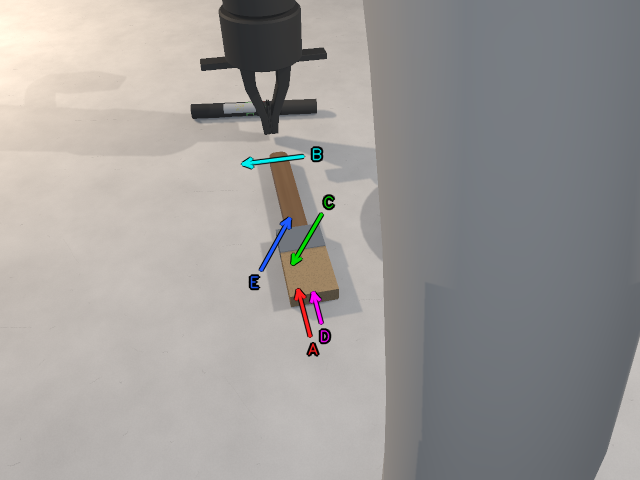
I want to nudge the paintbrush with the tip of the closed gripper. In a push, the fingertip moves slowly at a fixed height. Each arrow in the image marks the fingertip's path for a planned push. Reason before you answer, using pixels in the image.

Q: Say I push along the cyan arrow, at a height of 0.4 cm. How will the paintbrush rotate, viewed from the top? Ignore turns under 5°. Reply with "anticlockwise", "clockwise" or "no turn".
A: Center of mass: (296, 227)
Path: (302, 156) to (243, 163)
Looking along the push, its line passes 10.4 cm right of the center of mass.
Pushing on the right turns it counterclockwise.
Answer: anticlockwise
